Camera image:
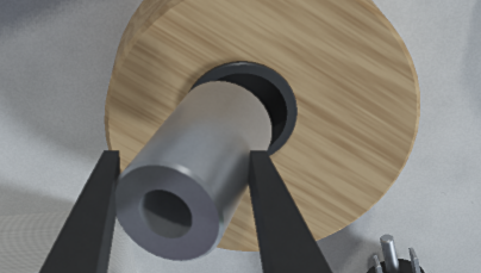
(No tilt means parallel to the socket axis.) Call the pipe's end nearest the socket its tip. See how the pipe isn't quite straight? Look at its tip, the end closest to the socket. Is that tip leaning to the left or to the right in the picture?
Right

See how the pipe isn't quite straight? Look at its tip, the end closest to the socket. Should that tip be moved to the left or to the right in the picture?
Left

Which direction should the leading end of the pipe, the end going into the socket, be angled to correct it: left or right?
left

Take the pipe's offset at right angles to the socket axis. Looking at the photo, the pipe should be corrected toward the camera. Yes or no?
No

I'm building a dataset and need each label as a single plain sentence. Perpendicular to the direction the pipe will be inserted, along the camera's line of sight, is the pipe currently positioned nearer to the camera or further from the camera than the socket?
It is positioned nearer to the camera.

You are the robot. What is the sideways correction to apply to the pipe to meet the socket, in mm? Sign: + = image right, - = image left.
+5.1 mm

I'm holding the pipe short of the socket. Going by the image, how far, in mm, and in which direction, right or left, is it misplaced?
5.1 mm, left

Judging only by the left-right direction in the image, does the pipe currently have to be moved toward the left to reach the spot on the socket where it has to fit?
No
